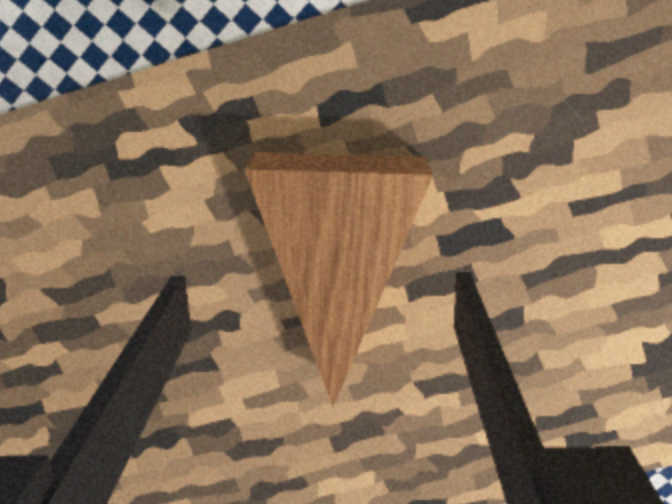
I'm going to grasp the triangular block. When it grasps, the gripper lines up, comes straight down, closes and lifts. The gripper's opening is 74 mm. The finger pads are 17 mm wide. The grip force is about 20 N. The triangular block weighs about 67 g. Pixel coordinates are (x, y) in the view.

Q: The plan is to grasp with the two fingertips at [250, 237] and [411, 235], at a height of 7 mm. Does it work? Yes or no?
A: Yes
